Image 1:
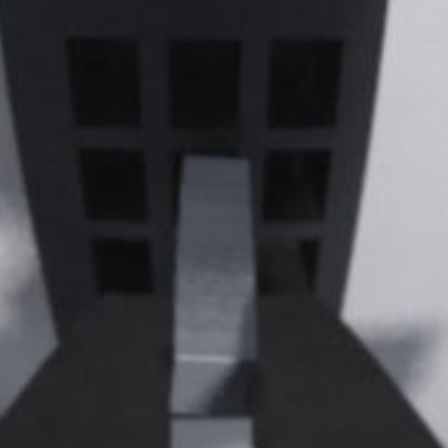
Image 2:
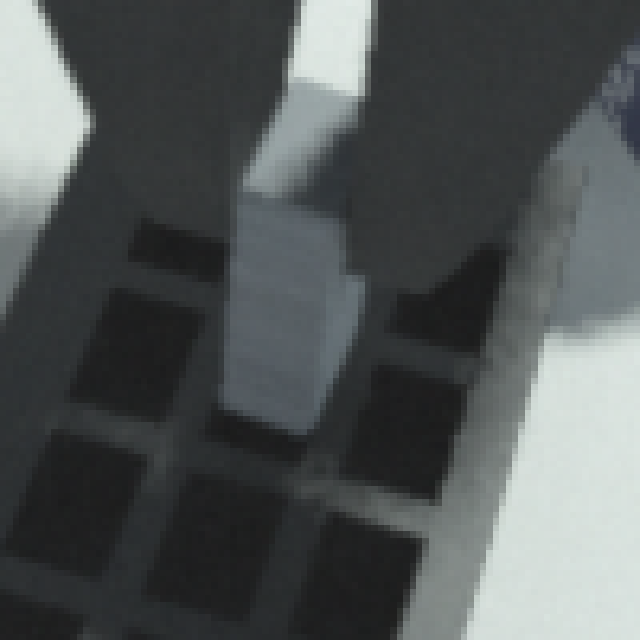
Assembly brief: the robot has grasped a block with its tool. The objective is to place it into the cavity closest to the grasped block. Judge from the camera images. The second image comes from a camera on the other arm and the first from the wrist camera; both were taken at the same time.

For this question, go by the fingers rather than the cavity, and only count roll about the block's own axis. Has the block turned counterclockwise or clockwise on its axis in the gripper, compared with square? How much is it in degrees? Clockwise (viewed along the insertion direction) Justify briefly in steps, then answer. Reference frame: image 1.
Across its tip, its midline runs from (181,188) to (242,192)
Square in the fingers, that would run from (181,190) to (242,190)
So it's rolled about 5° clockwise
=> 5° clockwise
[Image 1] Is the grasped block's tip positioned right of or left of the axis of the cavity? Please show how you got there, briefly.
Tip at (212,190), cavity at (204,188)
Gap along the axis ≈ 2.5 mm
Pushed straight in, it lands at (212,180)
Its miss has a component of 7.6 px right
Scale that way ≈ 6.38 px/mm
Offset = 7.6 / 6.38 = 1.2 mm
=> right
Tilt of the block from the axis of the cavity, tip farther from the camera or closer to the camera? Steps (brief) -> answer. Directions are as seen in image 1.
If it were straight, the block would be seen about 42° from end-on
It's seen about 46° from end-on
Its tail end leans 46 - 42 = 4° farther from the camera, so its tip points closer to the camera
=> closer
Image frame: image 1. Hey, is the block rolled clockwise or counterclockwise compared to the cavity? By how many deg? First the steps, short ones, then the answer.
Across its tip, its midline runs from (181,188) to (242,192)
Matched to the cavity, that would run from (181,190) to (242,190)
So it's rolled about 5° clockwise
=> 5° clockwise
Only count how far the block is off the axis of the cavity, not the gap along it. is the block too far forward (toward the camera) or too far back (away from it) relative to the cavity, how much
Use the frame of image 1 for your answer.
too far forward, 1.8 mm
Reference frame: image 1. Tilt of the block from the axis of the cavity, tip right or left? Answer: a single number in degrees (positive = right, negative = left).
0
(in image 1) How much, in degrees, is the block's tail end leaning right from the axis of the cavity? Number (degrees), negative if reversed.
0
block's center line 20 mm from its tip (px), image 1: (211,293)
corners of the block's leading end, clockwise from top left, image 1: (184,154), (248,158), (237,223), (179,219)
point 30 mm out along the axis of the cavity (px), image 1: (202,338)
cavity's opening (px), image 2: (271,392)
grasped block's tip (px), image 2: (289,367)
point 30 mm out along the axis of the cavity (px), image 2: (299,194)
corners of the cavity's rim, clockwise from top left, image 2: (243,322), (339,349), (300,466), (200,437)
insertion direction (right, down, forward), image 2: [0.05, 0.53, 0.84]
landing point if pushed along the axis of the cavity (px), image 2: (287,382)
